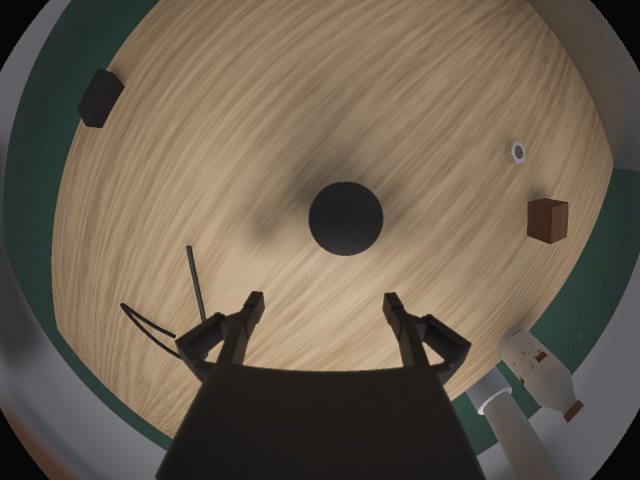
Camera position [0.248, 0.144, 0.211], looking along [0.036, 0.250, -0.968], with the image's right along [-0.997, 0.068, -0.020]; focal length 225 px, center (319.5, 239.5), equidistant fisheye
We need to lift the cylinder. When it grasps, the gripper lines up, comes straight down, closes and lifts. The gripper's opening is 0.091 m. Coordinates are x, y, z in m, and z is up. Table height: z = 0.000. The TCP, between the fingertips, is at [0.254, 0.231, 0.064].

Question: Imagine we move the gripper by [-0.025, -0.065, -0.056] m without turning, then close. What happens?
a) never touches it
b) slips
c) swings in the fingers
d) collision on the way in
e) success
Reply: e

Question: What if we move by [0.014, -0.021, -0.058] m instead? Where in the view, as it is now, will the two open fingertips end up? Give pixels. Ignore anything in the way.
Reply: [262, 252] and [355, 253]

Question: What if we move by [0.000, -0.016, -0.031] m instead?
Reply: [270, 267] and [375, 268]

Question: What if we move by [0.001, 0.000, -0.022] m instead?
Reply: [268, 288] and [375, 289]

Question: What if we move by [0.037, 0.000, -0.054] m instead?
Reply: [243, 274] and [332, 276]

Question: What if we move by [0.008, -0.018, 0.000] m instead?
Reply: [250, 279] and [373, 281]

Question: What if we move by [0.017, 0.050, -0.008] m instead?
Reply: [259, 342] and [359, 345]

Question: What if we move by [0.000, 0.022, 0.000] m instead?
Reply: [269, 323] and [381, 324]

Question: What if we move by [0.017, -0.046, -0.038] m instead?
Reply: [249, 232] and [354, 232]
